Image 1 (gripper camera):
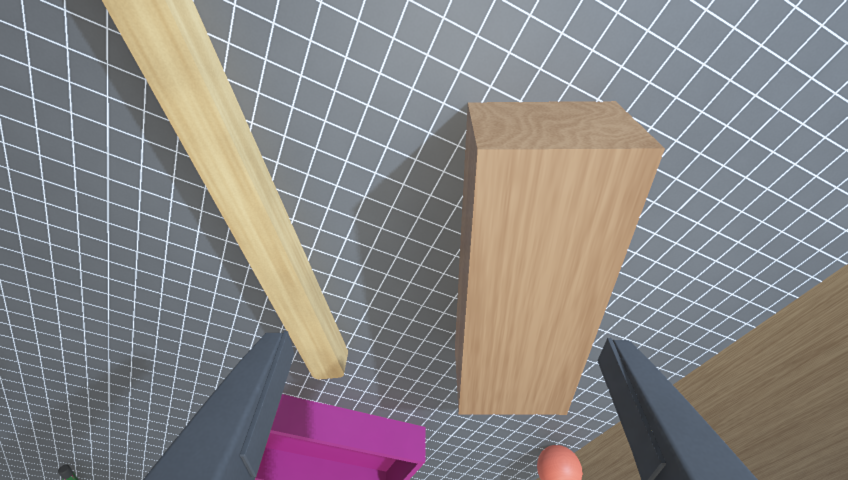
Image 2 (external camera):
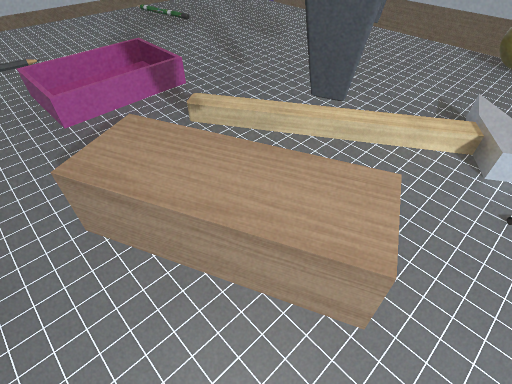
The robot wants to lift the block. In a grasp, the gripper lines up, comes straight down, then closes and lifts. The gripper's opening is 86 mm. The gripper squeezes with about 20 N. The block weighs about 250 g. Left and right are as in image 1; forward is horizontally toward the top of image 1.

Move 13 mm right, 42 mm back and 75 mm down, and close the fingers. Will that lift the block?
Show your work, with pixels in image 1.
Open fingertips: [377, 272] and [555, 276]
Their height above the table: 18 mm
Way in: a finger hits the block at [574, 309].
Answer: No.
